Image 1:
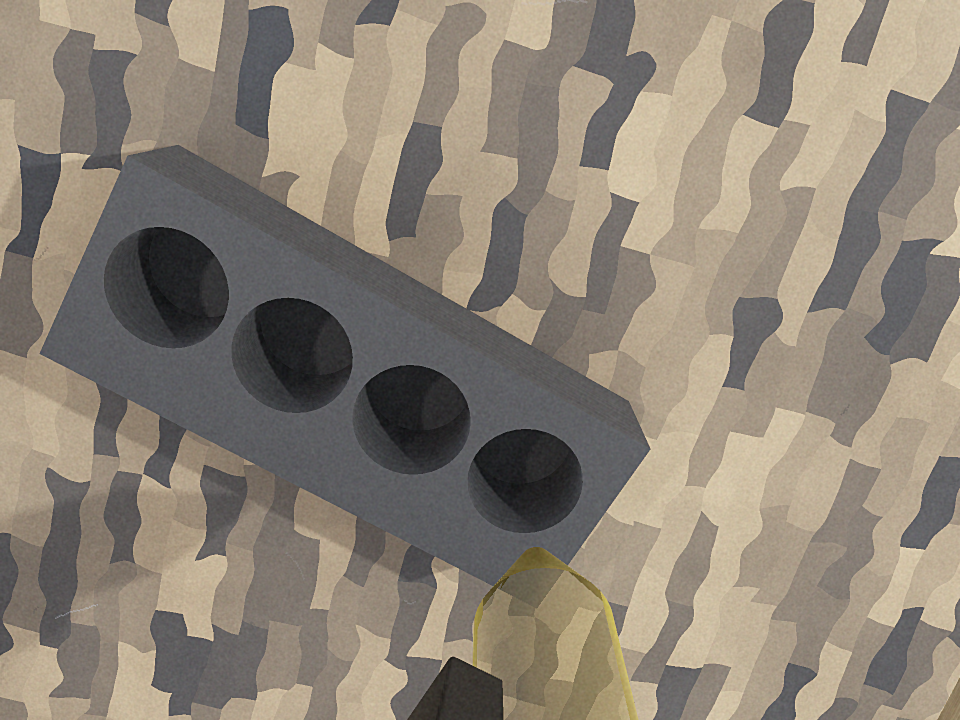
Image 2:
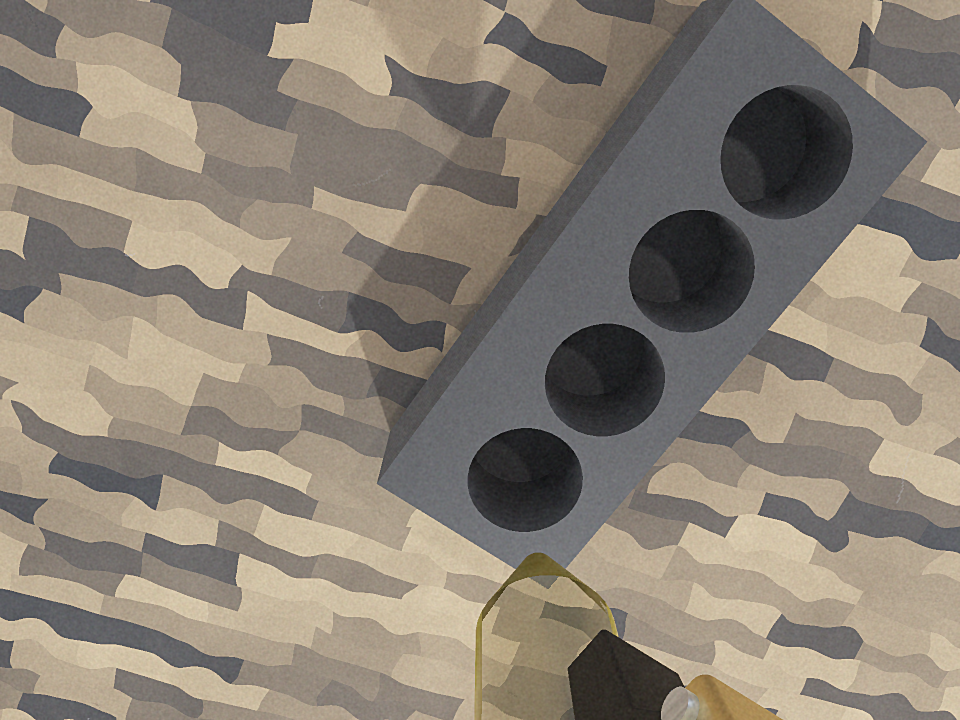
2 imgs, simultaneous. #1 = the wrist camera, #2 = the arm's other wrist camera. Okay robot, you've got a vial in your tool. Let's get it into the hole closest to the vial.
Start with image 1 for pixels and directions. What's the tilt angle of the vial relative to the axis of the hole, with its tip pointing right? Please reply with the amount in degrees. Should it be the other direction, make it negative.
0
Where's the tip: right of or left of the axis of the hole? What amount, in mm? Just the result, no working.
Right, 1 mm
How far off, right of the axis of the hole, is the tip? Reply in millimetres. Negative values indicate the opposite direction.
1
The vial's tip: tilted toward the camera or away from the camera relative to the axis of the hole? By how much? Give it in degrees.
0°
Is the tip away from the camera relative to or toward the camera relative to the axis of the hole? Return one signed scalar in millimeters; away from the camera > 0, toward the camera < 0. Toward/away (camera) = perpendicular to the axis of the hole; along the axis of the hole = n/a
-1
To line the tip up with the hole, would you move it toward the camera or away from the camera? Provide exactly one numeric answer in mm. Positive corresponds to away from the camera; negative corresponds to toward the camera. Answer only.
1
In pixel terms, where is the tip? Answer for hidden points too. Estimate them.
[535, 560]
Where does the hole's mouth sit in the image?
[525, 482]
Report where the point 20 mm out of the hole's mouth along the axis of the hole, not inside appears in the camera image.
[529, 521]
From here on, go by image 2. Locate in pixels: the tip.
[537, 565]
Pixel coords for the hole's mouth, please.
[525, 481]
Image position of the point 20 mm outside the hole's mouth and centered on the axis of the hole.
[529, 520]
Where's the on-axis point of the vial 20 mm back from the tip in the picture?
[544, 624]
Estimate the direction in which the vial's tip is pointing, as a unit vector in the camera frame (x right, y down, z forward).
[0.00, -0.32, 0.95]
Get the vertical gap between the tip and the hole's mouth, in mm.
38 mm
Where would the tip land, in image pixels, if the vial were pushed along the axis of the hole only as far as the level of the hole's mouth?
[528, 482]
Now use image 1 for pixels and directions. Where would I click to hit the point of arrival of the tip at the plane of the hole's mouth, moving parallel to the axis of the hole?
[526, 479]
